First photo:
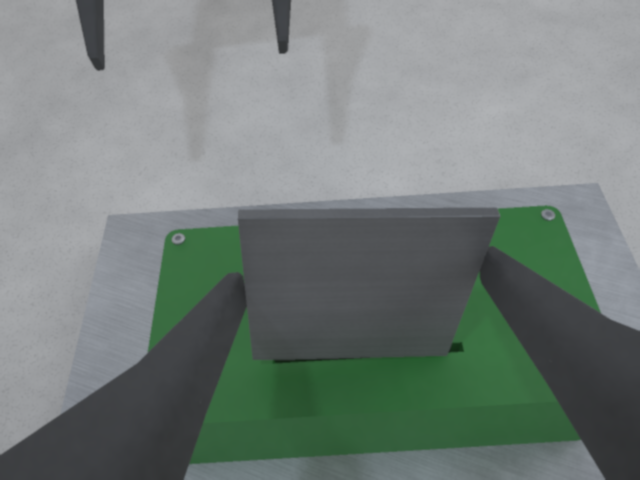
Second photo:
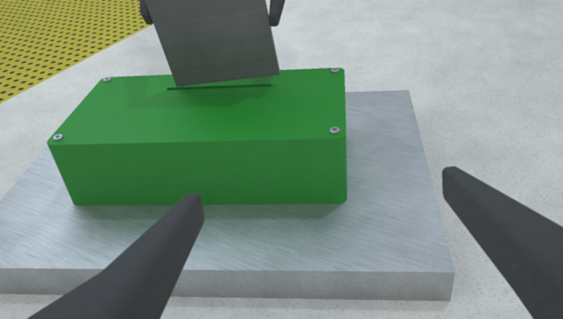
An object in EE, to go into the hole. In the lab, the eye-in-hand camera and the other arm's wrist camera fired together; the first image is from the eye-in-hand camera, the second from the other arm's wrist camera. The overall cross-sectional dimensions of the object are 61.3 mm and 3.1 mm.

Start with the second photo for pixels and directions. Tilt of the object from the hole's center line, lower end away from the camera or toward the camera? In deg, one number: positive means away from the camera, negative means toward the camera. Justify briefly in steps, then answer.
If it were straight, the object would be seen about 65° from end-on
It's seen about 62° from end-on
Its rear end leans 65 - 62 = 3° toward the camera, so its lower end points away from the camera
=> 3
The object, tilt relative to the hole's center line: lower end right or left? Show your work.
Lower end at x=227, y=79
30 mm back along its center line: x=213, y=31
If it were straight, that would be at x=219, y=28
The difference has a component of 5.7 px left
At about 1.88 px/mm, that's 5.7 / 1.88 = 3.0 mm
Its rear end leans asin(3.0 / 30) = 6° that way, so its lower end points right
=> Right
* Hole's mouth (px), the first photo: x=367, y=352
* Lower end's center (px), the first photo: x=350, y=353
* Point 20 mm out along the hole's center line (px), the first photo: x=369, y=322
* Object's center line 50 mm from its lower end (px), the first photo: x=364, y=250
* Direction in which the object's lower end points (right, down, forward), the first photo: [-0.03, 0.68, 0.74]
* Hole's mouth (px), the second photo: x=218, y=87
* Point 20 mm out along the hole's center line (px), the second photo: x=212, y=54
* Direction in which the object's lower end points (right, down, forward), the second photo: [0.17, 0.76, 0.63]
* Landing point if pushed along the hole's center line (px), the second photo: x=228, y=85
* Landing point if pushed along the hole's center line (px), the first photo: x=350, y=359
